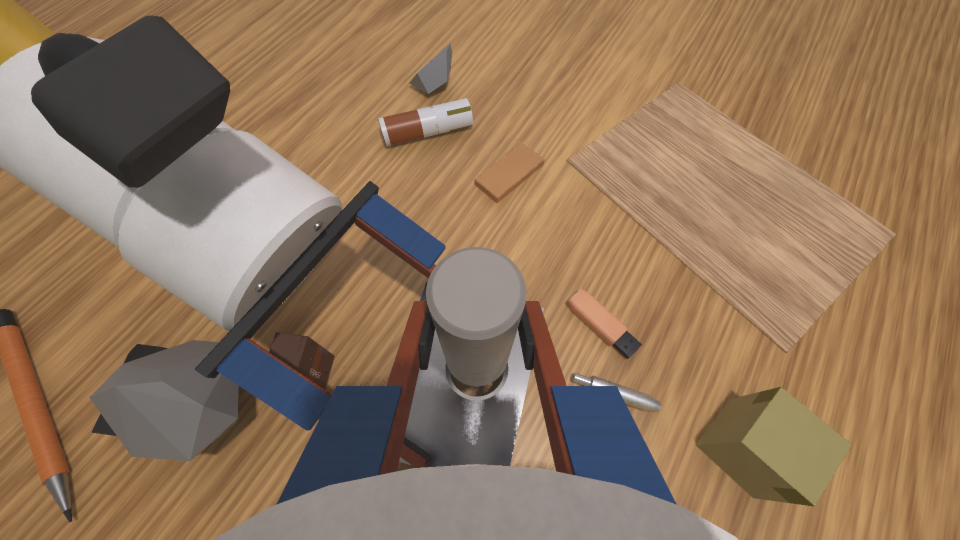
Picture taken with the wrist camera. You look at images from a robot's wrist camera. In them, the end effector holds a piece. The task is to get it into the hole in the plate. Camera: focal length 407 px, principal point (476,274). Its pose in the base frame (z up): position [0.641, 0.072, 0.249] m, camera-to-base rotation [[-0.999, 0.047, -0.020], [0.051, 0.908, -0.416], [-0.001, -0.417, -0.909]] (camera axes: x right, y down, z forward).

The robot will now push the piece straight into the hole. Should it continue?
Yes. It's lined up and straight, so push it straight in.
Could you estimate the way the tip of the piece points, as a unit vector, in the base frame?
[0.00, 0.00, -1.00]
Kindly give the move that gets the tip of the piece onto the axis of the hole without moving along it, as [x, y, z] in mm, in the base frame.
[0.0, -0.1, 0.0]
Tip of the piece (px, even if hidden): (476,355)
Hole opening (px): (476,367)
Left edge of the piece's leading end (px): (450,355)
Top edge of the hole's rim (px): (476,340)
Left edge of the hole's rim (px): (449,367)
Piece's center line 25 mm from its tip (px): (476,340)
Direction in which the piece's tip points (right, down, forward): [0.00, 0.41, 0.91]
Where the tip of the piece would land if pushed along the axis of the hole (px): (476,367)
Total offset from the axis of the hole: 0.1 mm
